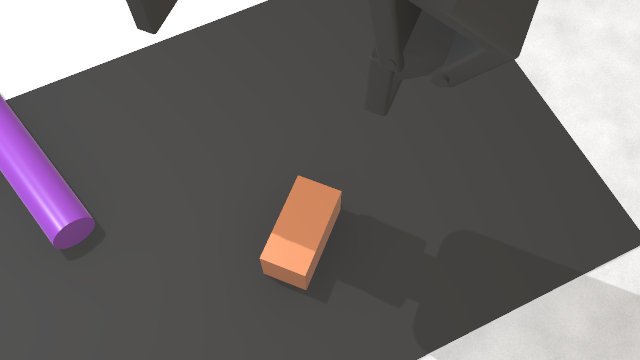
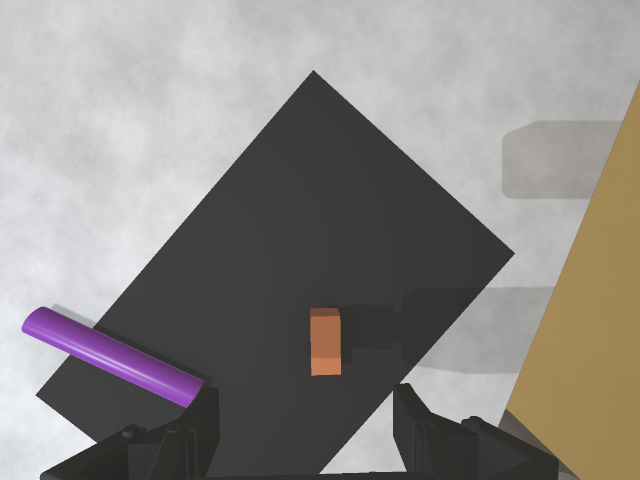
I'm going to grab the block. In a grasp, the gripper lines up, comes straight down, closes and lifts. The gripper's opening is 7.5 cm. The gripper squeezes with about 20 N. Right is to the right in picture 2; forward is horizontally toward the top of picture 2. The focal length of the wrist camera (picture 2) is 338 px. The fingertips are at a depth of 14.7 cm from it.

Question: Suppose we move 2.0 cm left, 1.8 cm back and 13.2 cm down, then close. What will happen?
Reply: A finger hits the block on the way in.
